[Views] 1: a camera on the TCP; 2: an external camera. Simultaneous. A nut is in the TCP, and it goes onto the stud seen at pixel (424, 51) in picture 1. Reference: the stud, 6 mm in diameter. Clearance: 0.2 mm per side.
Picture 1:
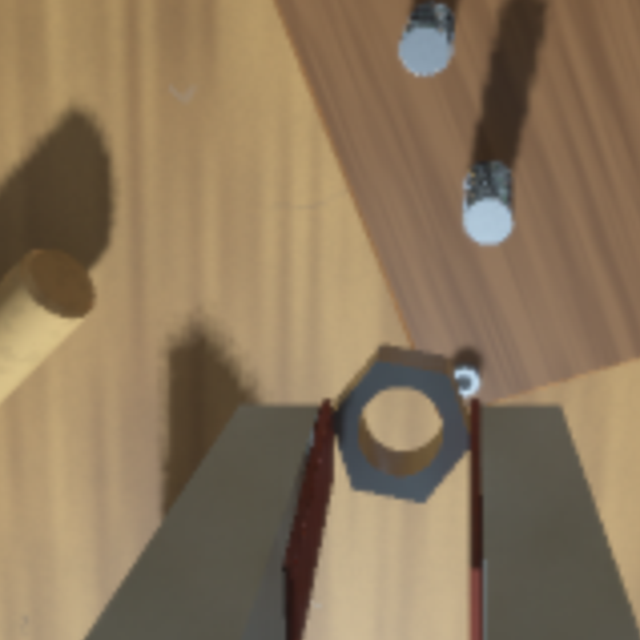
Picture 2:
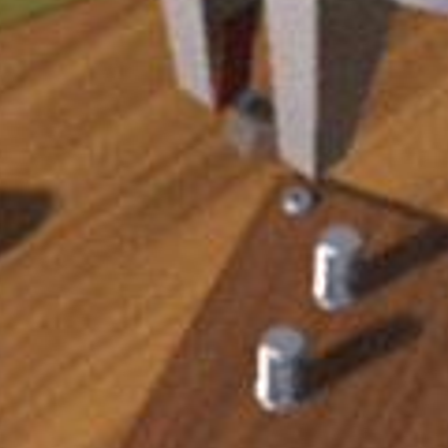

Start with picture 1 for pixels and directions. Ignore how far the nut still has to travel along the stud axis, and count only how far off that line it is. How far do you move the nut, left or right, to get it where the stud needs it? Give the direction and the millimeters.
4.1 mm left
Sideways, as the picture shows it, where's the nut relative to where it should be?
Too far right
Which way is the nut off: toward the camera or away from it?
Away from the camera, 19.8 mm.
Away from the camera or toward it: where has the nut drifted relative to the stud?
Away from it
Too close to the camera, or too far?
Too far.
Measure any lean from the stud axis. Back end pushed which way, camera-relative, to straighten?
Away from the camera.
